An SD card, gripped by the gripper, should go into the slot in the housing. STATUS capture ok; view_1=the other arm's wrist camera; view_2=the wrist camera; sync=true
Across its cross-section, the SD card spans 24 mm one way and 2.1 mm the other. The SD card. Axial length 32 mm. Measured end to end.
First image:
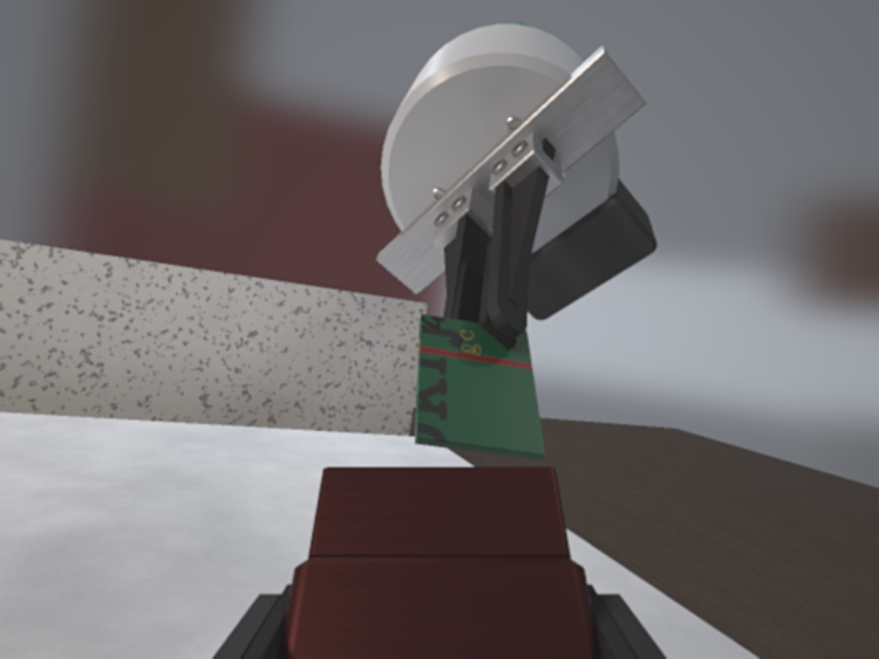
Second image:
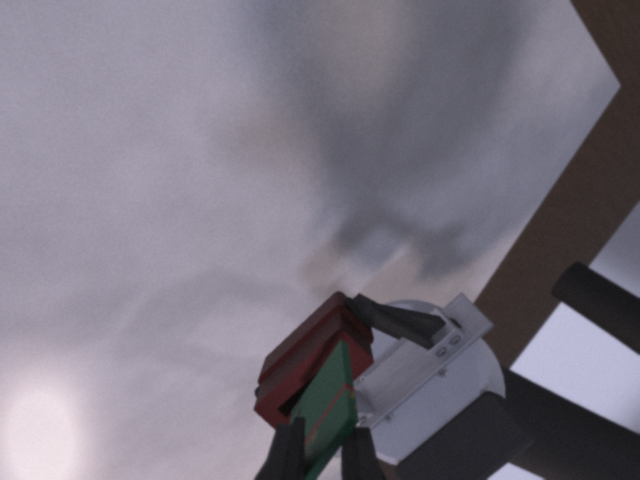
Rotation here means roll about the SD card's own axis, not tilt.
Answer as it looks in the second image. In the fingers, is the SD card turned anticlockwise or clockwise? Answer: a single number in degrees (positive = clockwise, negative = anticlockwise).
31

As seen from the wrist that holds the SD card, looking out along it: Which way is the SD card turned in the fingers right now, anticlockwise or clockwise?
Clockwise

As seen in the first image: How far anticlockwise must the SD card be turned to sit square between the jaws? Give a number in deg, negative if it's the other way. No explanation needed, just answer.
-31

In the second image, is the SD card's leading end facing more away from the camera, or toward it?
Away

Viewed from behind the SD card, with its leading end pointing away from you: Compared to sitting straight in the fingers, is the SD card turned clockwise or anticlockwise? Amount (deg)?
Clockwise, 31 deg
